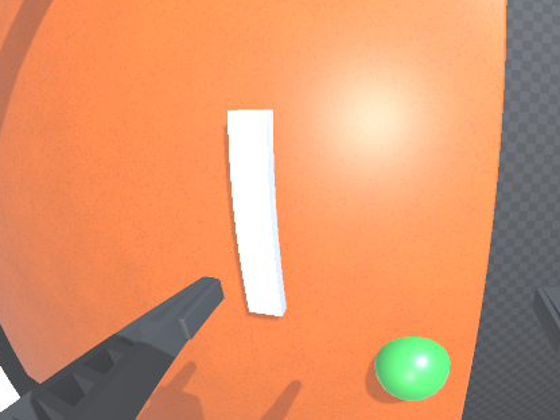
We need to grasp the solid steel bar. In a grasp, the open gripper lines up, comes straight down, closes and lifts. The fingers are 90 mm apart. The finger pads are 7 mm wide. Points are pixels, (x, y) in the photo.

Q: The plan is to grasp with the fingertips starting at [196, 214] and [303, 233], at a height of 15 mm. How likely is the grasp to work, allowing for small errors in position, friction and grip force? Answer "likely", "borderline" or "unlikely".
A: unlikely
